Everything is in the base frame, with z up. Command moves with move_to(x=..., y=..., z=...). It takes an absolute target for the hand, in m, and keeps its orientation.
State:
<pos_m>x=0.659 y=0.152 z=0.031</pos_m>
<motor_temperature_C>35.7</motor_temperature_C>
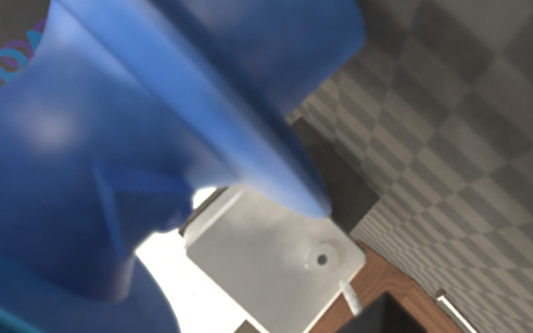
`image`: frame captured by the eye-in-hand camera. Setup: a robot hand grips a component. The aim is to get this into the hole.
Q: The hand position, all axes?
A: x=0.659 y=0.152 z=0.031
